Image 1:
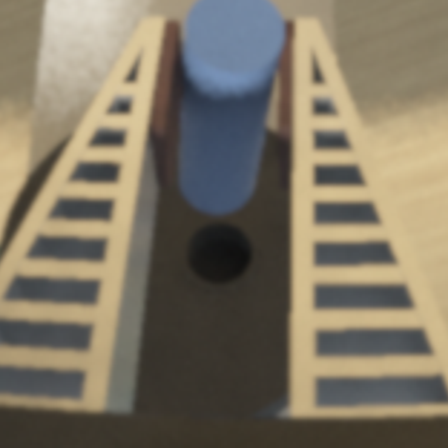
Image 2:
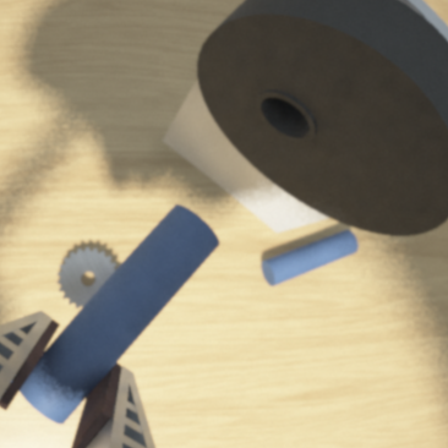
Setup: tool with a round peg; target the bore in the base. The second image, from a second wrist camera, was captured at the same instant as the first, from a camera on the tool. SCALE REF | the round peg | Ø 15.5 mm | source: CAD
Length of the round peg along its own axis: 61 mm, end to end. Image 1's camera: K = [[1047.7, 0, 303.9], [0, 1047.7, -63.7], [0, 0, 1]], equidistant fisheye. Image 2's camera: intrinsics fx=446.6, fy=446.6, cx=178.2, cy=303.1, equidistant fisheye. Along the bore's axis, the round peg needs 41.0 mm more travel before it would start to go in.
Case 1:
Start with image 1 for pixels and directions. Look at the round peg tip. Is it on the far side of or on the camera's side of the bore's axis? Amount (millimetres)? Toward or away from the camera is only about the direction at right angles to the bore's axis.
Far side, 2.2 mm
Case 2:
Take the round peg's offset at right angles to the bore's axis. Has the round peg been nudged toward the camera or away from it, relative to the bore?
Away from it
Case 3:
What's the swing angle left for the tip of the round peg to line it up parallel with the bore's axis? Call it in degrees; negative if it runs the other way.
-5
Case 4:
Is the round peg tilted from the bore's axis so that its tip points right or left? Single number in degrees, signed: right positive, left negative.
-5
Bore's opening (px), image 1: (219, 252)
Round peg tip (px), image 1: (216, 178)
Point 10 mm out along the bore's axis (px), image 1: (217, 239)
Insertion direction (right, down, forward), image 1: [-0.03, 0.59, 0.81]
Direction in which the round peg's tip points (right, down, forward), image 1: [-0.12, 0.58, 0.80]
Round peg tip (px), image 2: (196, 225)
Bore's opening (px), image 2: (284, 118)
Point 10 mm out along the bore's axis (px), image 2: (266, 141)
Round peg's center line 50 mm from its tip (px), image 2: (67, 372)
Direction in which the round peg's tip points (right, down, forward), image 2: [0.65, -0.75, 0.12]
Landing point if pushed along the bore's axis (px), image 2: (277, 118)
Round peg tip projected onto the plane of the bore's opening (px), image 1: (225, 243)
